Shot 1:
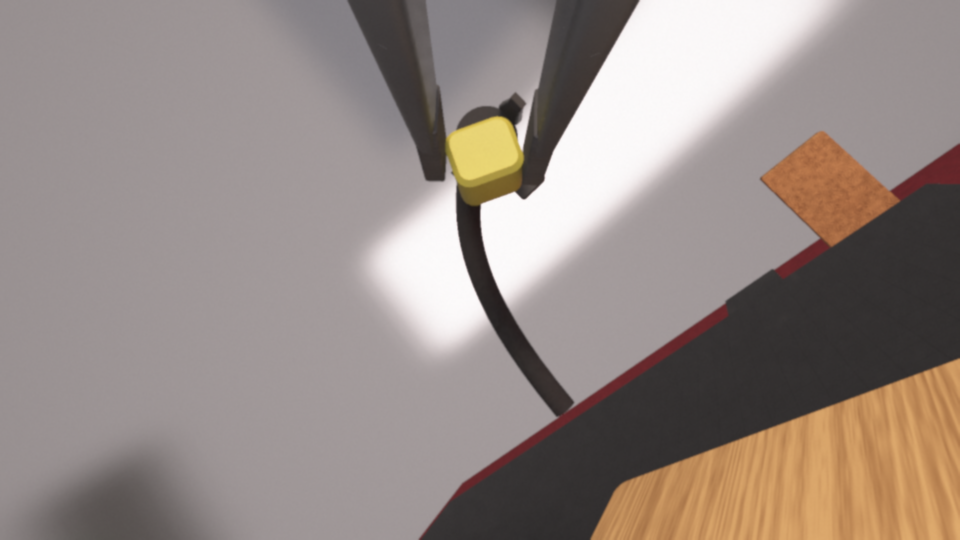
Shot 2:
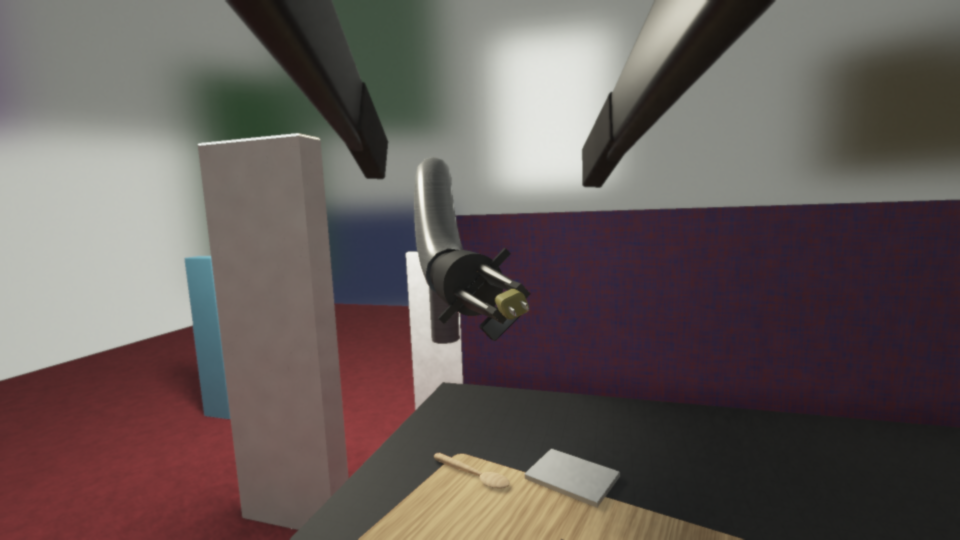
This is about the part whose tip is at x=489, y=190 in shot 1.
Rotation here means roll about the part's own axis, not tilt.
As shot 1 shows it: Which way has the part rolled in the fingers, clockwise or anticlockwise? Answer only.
Anticlockwise

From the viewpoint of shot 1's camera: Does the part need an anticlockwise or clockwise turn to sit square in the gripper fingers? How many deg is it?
Clockwise, 21°

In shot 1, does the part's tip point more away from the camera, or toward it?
Away

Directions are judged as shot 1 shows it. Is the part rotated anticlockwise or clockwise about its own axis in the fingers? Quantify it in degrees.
Anticlockwise, 21°
